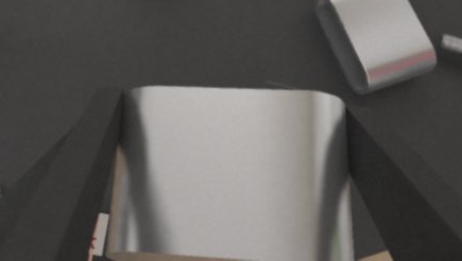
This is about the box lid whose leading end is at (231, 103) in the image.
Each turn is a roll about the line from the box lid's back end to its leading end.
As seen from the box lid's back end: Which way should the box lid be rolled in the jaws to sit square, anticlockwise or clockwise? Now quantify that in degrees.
7 degrees clockwise
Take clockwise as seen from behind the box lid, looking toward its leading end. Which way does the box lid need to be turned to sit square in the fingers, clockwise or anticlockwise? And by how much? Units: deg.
7 degrees clockwise
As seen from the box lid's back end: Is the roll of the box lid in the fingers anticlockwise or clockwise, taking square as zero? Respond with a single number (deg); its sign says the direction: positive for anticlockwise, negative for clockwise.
7
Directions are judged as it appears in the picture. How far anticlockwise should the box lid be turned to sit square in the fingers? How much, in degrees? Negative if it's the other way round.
-7
